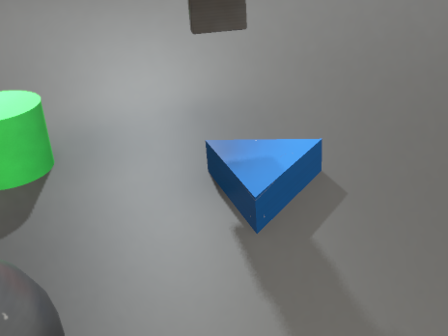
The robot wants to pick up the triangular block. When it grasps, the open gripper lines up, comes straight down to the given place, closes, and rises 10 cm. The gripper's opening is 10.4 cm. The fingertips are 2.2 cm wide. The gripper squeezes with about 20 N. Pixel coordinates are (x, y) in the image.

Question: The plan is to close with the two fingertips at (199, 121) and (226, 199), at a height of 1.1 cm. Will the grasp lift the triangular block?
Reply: No.
